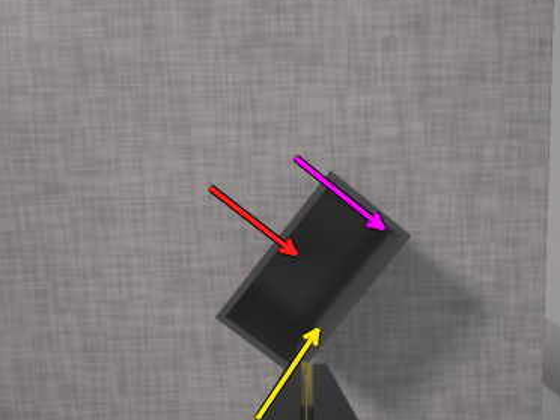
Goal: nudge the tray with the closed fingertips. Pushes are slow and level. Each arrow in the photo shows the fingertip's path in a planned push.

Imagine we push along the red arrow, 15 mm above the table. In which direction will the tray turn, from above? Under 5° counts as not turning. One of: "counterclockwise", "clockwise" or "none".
none
